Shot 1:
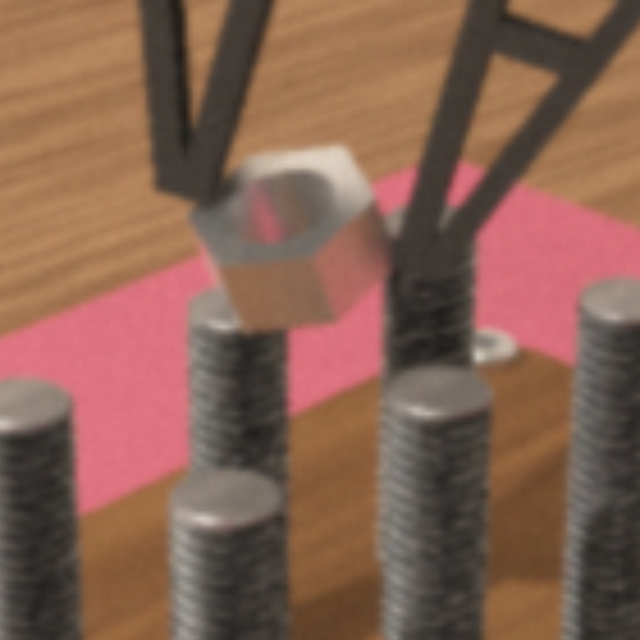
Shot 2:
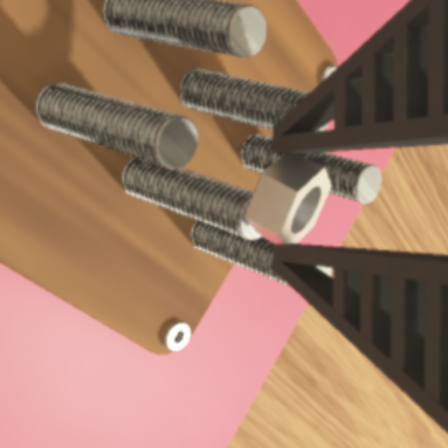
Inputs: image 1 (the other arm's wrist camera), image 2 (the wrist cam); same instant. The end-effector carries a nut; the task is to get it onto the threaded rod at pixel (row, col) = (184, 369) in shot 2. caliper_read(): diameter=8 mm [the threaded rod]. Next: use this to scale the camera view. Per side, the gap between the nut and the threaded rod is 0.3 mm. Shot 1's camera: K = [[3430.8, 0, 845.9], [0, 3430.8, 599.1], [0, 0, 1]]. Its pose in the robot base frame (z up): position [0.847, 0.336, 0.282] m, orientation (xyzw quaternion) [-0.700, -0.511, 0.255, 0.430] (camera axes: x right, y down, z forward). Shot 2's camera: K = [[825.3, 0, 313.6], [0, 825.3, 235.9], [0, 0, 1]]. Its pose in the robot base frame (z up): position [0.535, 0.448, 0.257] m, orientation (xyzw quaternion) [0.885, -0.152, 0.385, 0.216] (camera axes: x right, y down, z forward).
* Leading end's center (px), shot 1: (307, 274)
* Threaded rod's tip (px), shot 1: (226, 494)
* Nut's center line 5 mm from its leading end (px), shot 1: (287, 224)
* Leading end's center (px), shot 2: (271, 190)
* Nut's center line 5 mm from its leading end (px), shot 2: (296, 205)
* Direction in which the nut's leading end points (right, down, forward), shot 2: [-0.83, -0.47, 0.30]
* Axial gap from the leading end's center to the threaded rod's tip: 2.7 mm
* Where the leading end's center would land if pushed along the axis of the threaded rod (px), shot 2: (259, 186)
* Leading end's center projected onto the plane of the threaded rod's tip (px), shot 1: (307, 307)
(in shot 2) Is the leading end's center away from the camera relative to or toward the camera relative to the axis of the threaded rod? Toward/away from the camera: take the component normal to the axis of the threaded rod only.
Toward
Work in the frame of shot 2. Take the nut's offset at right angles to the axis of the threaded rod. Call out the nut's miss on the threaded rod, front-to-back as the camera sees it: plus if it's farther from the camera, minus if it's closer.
-29.5 mm
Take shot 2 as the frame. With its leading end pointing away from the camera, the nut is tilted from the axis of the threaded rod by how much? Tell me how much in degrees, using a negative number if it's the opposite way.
-19
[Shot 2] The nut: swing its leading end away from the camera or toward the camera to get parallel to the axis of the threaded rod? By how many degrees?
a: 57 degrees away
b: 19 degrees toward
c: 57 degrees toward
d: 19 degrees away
d
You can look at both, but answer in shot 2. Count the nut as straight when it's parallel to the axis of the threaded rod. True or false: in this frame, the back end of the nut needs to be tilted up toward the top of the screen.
True
